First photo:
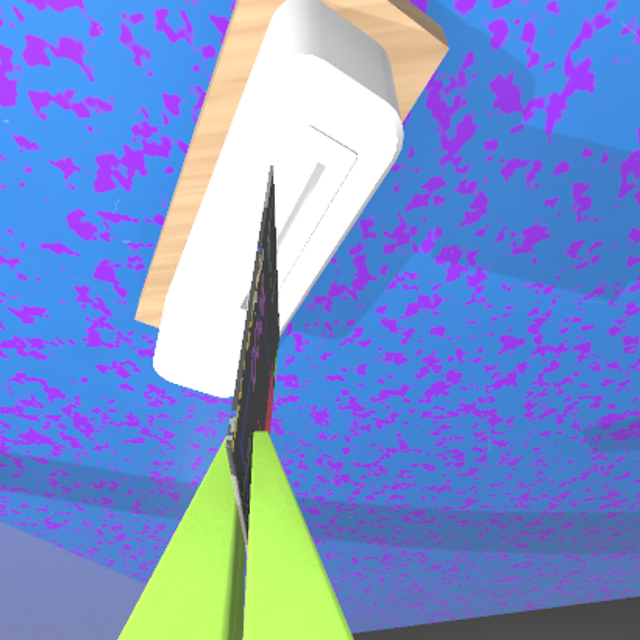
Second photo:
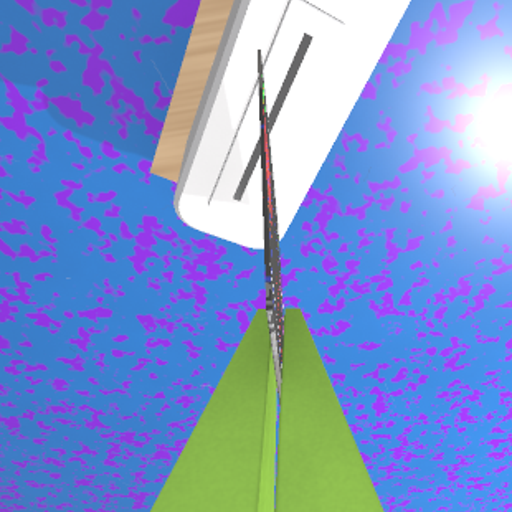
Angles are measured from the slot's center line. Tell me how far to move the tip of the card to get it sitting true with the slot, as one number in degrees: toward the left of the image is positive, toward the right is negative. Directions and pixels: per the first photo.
3°
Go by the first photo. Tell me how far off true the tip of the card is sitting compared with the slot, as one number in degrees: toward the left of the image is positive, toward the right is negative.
-3°
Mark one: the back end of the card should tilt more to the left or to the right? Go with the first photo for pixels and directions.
right
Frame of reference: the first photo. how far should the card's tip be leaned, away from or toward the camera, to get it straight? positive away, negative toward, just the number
-2°
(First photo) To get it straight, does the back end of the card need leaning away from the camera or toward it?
Away from the camera
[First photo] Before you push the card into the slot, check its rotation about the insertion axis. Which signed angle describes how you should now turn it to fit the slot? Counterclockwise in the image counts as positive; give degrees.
-27°
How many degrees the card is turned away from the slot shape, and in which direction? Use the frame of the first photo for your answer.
27° counterclockwise
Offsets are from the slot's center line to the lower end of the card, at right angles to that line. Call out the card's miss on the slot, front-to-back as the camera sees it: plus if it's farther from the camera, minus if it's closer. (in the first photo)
-1.7 mm
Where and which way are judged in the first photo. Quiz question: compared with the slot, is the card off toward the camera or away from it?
Toward it
